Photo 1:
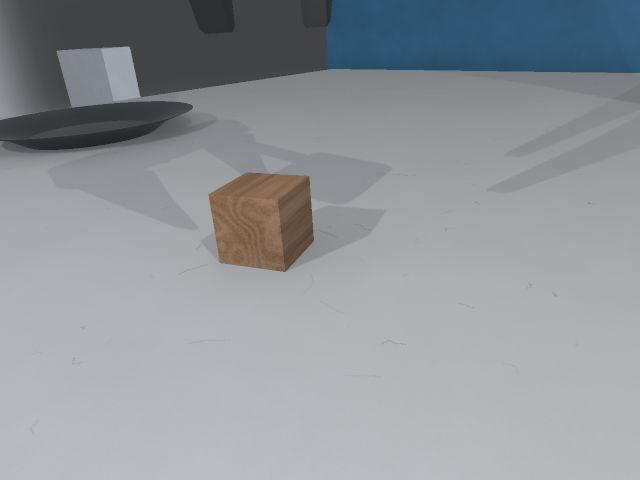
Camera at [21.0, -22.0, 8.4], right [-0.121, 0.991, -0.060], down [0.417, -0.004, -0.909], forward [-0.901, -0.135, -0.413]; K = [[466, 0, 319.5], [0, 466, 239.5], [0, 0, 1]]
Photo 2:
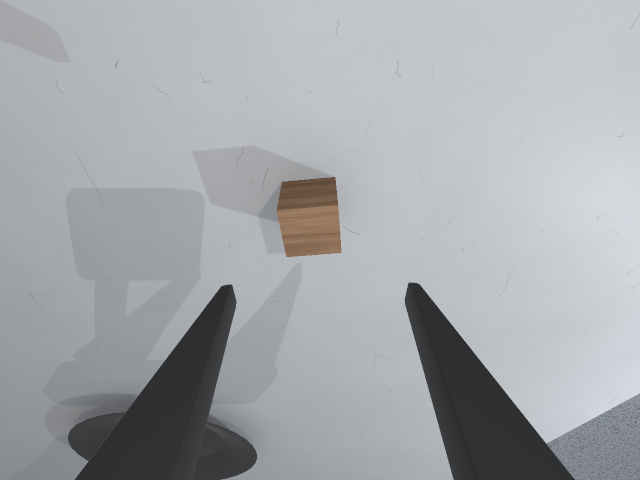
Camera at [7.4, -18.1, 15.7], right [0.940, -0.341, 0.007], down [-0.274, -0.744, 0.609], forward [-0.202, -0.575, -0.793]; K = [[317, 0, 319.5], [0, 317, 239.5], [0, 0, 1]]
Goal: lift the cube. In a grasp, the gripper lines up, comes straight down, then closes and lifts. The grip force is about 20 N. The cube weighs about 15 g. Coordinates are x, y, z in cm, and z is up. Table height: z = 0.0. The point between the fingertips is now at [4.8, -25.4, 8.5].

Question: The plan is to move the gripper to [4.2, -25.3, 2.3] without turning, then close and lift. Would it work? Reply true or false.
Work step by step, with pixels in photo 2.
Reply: Open fingertips: [248, 201] and [365, 200]
Their height above the table: 2.3 cm
Way in: clear.
The fingers overlap it by 0.6 cm from their tips.
Width at the pads: 2.9 cm
Once gripped, the pads press on it head-on.
Weight: about 15 g
Center of mass: [311, 216], 1.3 cm horizontally from the middle of where it's gripped
The pads can hold that.
Answer: true

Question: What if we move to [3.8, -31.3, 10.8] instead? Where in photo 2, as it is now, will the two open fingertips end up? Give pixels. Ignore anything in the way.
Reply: [275, 444] and [423, 442]

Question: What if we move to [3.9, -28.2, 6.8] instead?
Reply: [256, 312] and [389, 310]
